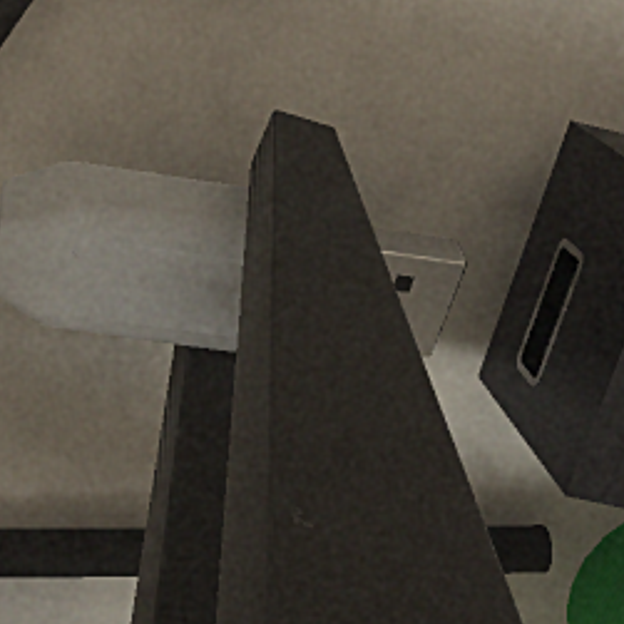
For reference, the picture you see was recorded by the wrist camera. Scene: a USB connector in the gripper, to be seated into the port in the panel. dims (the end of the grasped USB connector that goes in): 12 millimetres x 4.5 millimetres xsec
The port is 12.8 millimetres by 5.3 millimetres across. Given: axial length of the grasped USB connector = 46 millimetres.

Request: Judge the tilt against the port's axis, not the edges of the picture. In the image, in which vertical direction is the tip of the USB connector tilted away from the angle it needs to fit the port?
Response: Up

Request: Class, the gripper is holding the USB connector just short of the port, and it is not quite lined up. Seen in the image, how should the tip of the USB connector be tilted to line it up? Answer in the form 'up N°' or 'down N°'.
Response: down 5°

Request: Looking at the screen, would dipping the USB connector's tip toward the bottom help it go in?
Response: Yes

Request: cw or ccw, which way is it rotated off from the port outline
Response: cw

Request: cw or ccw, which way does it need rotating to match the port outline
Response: ccw

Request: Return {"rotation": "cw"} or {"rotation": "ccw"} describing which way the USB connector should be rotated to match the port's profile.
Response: {"rotation": "ccw"}

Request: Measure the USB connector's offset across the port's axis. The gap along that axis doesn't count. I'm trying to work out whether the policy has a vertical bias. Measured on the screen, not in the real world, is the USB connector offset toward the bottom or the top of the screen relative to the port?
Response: Bottom

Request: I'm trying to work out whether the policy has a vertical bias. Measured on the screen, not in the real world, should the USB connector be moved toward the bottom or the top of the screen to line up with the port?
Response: Top

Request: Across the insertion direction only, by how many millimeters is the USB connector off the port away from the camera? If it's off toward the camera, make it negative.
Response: +5.3 mm

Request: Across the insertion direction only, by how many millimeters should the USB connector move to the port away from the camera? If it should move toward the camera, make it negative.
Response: -5.3 mm
